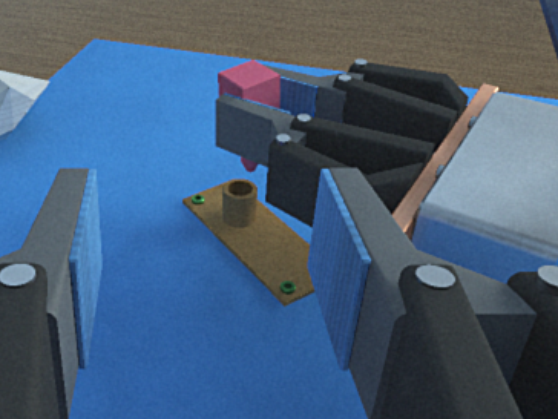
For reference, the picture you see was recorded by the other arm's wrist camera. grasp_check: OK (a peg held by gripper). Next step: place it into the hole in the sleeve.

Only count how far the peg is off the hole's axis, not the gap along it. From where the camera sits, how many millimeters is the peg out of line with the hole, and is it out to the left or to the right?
4.3 mm, to the right
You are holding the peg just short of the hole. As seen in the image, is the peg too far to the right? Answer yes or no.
Yes
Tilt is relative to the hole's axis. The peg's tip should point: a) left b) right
a
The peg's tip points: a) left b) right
b
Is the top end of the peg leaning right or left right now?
Left
